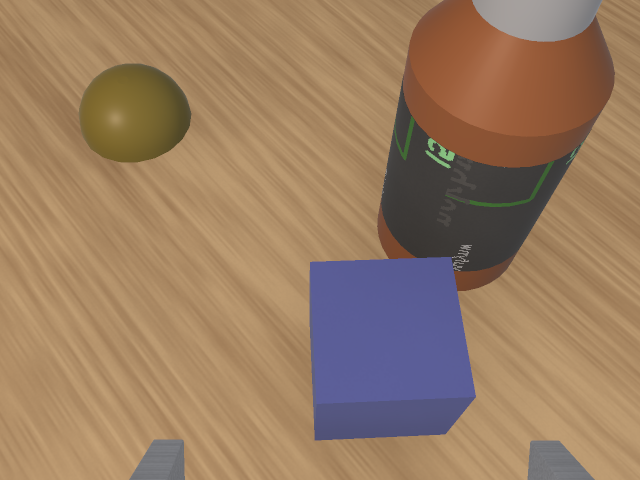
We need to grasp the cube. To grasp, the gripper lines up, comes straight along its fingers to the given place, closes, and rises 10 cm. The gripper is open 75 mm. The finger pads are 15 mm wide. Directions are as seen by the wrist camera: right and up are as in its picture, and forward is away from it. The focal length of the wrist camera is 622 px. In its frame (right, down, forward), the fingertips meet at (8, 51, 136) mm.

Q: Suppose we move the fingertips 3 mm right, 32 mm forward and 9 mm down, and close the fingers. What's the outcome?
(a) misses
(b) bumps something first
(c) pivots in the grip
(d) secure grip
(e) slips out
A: a

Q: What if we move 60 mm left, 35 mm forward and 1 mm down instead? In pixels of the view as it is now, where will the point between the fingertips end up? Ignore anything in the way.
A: (131, 426)

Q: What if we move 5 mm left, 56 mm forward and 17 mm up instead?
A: (329, 349)

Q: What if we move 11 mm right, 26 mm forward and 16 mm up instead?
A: (395, 374)

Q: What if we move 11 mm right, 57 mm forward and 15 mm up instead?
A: (382, 354)
